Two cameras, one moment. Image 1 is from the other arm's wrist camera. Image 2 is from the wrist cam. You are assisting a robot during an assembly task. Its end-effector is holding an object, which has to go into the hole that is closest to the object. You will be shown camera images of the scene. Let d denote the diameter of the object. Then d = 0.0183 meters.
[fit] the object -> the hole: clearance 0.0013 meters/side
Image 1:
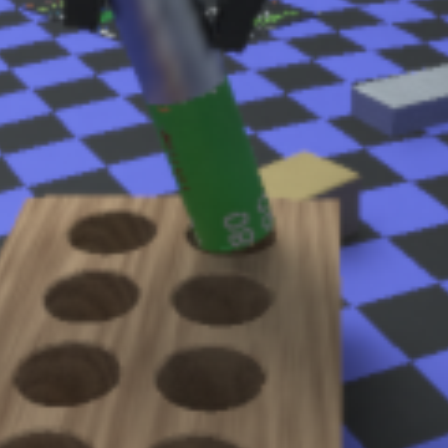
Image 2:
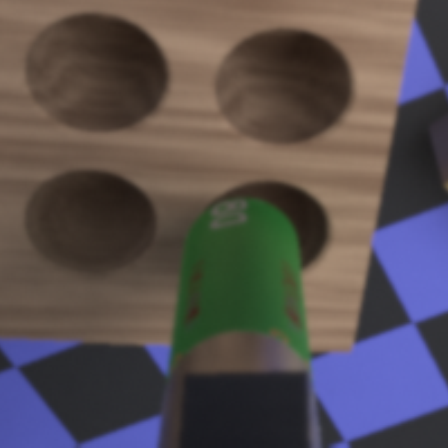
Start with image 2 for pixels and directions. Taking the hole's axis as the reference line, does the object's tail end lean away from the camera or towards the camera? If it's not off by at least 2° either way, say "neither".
towards

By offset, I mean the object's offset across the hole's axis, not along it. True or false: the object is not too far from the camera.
False

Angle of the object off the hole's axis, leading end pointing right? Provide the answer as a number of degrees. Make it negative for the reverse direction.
-1

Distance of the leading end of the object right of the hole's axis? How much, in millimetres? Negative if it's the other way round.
-3.8

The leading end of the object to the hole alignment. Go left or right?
right
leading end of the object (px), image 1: (236, 231)
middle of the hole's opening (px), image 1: (231, 232)
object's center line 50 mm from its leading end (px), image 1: (166, 32)
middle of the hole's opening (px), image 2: (264, 235)
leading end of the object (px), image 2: (241, 251)
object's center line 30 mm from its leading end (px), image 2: (239, 364)
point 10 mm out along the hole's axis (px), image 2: (264, 281)
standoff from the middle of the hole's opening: 2.4 mm
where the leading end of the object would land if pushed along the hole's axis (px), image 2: (241, 240)
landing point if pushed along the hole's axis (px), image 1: (236, 240)

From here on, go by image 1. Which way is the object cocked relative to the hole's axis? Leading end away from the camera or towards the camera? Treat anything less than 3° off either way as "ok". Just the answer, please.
ok
